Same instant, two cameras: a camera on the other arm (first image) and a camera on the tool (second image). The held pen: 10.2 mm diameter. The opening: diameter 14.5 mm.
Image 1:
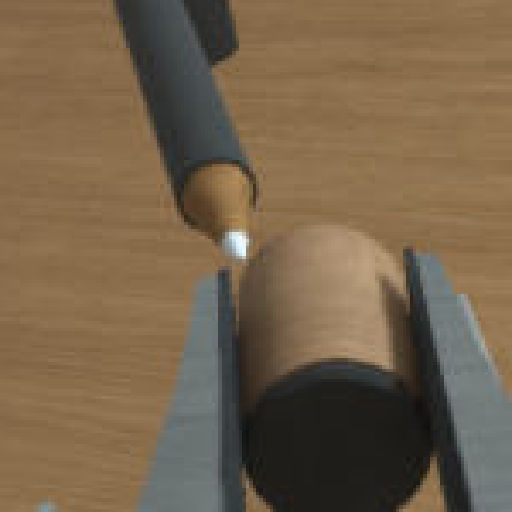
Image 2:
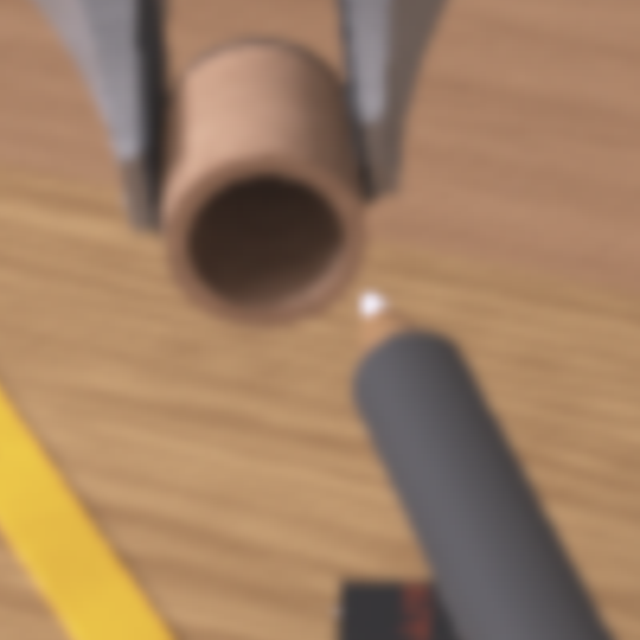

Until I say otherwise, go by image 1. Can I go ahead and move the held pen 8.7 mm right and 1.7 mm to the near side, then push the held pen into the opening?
No. Swing the held pen's back end 10 deg right, pivoting on its leading end. Then make that move, and slide it straight in.
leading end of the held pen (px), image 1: (240, 260)
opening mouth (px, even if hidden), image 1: (320, 298)
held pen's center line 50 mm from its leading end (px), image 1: (170, 66)
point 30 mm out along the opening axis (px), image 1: (304, 153)
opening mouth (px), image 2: (266, 243)
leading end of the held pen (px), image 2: (370, 301)
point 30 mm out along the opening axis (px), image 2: (275, 422)
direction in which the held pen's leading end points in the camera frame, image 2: [-0.34, -0.44, 0.83]
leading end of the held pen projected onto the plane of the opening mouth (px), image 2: (364, 241)
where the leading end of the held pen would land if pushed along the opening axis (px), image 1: (242, 317)
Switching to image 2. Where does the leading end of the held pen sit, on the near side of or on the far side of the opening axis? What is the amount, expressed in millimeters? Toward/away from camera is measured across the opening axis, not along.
far side, 0.7 mm
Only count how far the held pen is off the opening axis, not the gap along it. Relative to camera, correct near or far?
Near
